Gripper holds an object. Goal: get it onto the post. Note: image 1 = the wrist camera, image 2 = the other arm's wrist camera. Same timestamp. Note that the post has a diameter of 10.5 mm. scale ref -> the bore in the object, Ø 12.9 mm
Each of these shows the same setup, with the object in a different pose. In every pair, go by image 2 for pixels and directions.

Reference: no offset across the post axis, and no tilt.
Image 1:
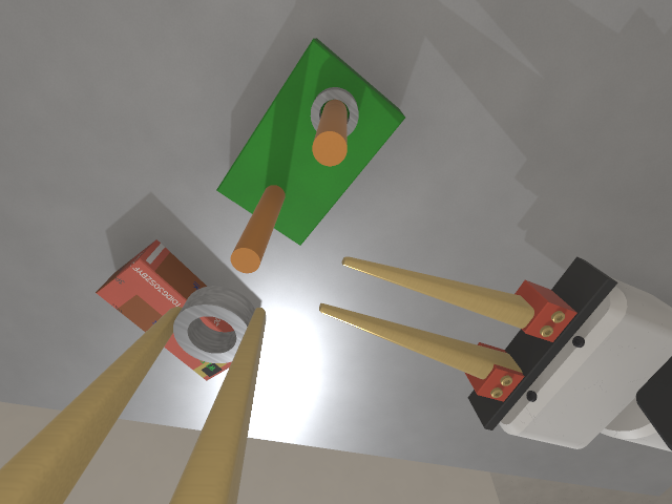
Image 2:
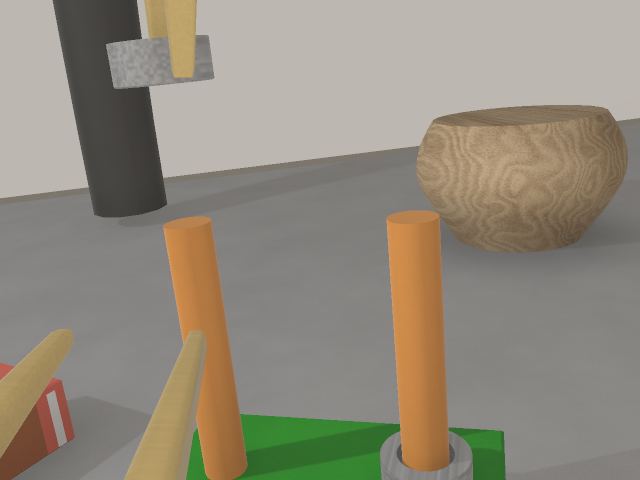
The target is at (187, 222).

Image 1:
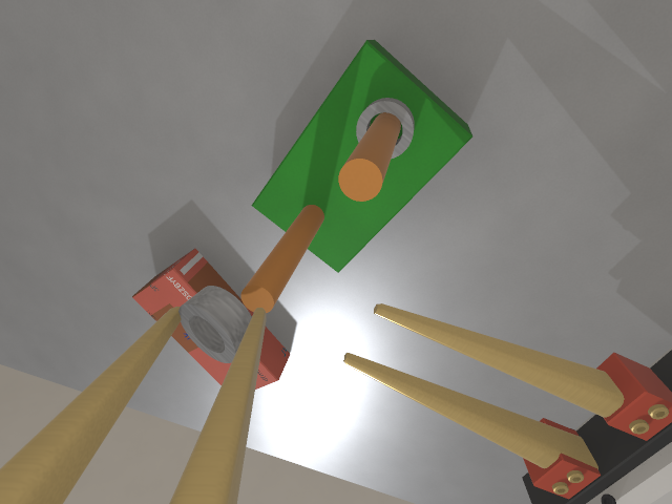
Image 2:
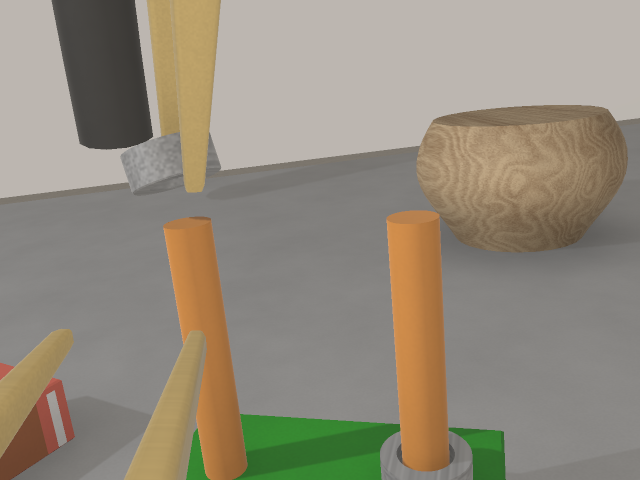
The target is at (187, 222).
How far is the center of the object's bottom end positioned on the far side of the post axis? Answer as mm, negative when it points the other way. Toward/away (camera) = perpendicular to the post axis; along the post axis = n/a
5
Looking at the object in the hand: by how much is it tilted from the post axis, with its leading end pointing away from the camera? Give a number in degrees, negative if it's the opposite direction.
-17
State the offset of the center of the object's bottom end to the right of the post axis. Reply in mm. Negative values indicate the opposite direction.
-1
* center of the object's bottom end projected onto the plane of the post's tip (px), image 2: (183, 218)
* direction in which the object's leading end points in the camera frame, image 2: [0.31, 0.95, 0.02]
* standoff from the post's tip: 8 mm

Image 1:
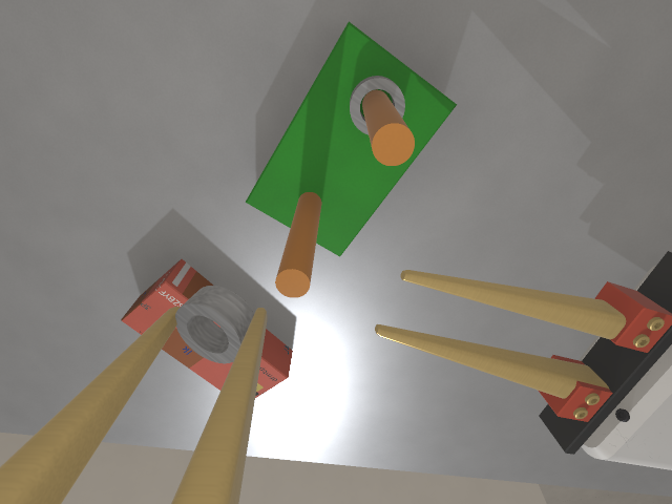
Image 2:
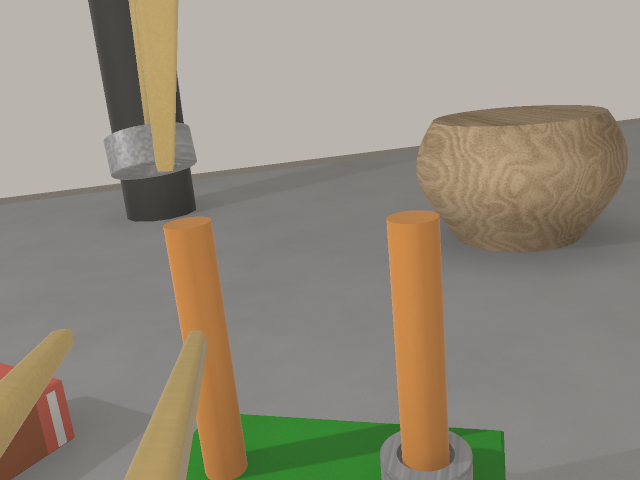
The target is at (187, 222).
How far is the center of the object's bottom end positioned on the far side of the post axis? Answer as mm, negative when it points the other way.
18
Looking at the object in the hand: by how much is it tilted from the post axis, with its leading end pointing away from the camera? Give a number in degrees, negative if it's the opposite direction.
-18
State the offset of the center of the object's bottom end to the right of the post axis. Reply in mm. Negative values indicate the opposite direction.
-5
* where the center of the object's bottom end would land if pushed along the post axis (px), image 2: (161, 209)
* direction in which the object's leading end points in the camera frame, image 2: [0.22, 0.98, -0.02]
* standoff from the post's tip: 10 mm

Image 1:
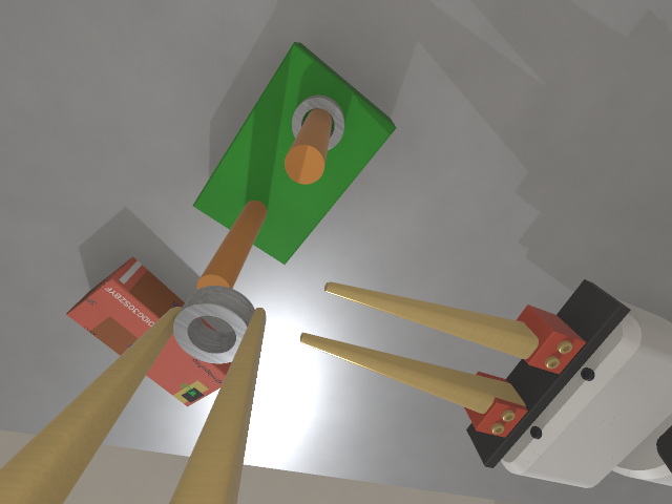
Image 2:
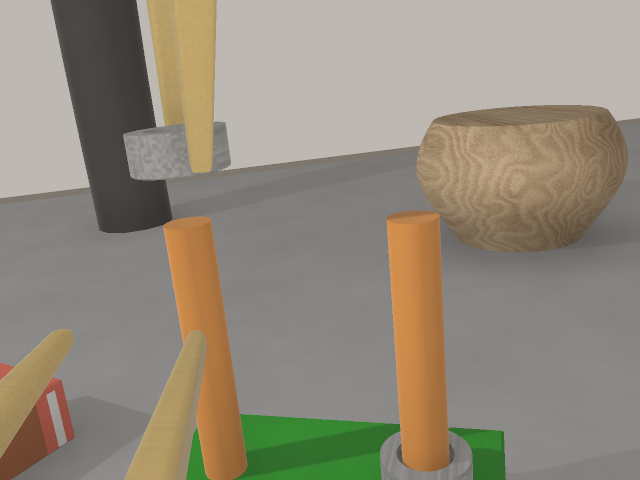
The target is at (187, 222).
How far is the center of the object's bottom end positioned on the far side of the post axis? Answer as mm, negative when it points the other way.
-6
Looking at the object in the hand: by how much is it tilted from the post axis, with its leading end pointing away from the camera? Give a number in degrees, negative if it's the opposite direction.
-1
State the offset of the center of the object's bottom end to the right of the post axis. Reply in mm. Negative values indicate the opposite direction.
1
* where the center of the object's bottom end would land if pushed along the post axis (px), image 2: (191, 228)
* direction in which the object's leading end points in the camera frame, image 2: [0.10, 0.96, 0.27]
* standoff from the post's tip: 12 mm
